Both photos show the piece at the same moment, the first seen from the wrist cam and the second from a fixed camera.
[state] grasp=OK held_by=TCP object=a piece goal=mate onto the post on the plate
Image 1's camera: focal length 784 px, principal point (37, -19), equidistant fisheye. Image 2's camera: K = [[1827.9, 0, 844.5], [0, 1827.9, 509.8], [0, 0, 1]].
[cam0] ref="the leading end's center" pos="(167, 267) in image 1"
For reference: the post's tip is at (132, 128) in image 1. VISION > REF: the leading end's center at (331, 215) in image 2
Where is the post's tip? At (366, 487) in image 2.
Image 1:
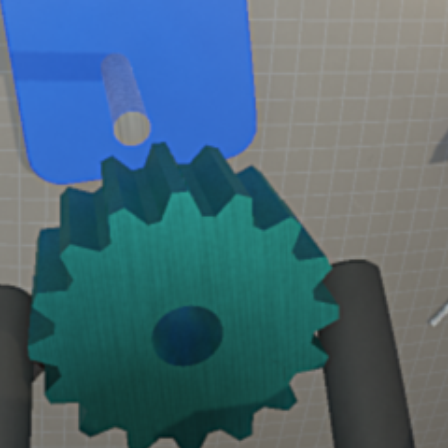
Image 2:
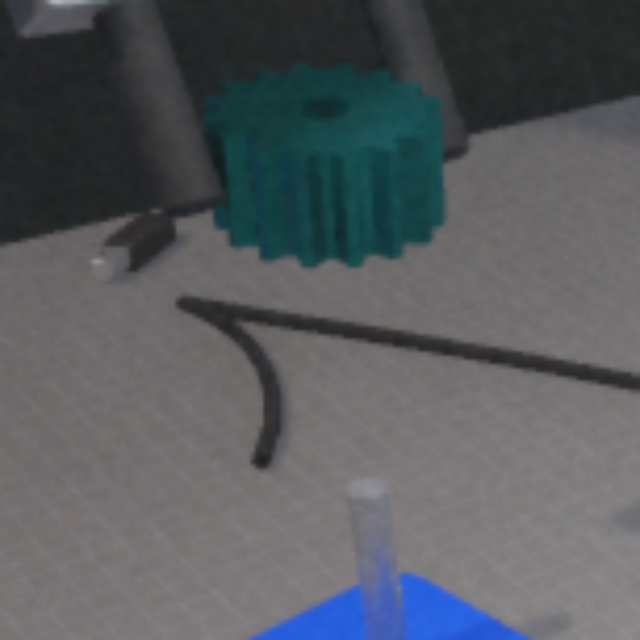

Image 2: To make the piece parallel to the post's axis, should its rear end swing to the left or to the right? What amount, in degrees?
3° left
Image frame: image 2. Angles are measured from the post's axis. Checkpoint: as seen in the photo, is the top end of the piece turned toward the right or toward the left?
right
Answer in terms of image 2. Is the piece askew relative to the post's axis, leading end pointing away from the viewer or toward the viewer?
away
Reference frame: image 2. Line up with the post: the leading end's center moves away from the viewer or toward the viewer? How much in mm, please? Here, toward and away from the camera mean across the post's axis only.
0.2 mm toward
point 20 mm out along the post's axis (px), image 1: (141, 162)
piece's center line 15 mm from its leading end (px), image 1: (179, 309)
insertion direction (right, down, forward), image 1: [0.01, -0.19, 0.98]
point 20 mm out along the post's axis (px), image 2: (356, 407)
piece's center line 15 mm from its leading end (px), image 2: (326, 147)
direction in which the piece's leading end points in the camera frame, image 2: [-0.10, 0.81, 0.58]
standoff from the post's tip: 63.8 mm
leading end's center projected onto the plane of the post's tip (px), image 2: (368, 487)
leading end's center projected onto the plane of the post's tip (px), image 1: (130, 128)
